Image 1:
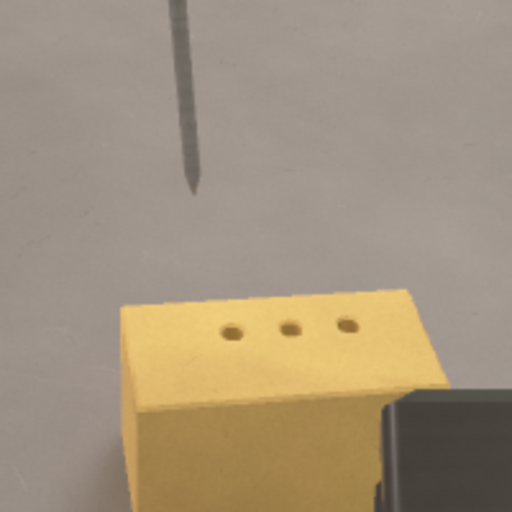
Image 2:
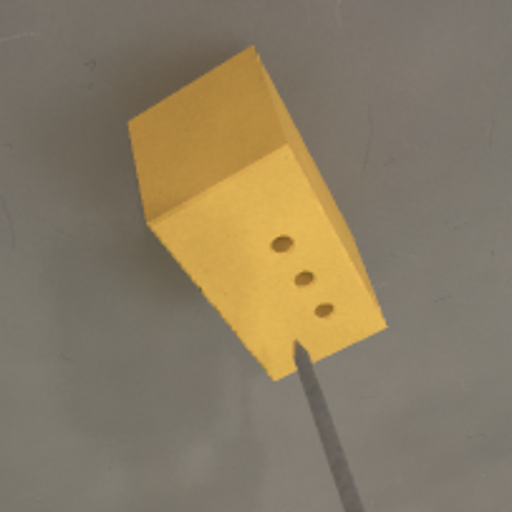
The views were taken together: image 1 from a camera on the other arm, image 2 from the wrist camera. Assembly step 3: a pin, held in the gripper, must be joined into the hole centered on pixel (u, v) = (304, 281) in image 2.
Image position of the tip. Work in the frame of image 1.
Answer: (194, 195)

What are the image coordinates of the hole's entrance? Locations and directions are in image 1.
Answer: (291, 328)

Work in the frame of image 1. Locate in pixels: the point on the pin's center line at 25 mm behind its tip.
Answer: (180, 36)

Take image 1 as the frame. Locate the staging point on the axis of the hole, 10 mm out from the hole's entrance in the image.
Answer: (296, 278)

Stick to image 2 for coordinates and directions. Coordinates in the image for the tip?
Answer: (295, 340)

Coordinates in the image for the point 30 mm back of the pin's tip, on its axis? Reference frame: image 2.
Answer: (348, 494)

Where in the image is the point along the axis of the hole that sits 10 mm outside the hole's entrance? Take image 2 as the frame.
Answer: (317, 320)

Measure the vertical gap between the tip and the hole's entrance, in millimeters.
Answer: 27.0 mm

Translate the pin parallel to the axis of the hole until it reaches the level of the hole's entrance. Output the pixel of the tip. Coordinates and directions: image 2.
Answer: (260, 220)

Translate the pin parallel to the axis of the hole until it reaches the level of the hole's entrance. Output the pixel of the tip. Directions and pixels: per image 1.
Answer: (189, 337)

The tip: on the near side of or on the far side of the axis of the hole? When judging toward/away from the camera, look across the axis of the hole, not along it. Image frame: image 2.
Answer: Near side

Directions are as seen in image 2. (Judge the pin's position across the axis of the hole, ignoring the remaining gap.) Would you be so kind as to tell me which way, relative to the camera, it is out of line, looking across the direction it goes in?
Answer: Toward the camera

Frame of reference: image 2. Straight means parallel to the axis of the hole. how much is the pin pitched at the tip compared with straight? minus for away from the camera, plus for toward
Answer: -6°

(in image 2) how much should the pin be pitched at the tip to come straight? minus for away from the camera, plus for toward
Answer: +6°

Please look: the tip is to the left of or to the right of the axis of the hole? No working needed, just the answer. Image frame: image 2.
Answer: Left

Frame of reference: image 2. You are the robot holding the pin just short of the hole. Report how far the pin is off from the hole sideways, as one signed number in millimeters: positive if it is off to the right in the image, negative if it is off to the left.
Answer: -4.2 mm

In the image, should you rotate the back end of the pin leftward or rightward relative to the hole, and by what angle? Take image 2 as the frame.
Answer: Leftward, 2°

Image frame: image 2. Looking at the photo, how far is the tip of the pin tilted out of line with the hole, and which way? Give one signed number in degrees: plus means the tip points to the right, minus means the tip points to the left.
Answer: -2°
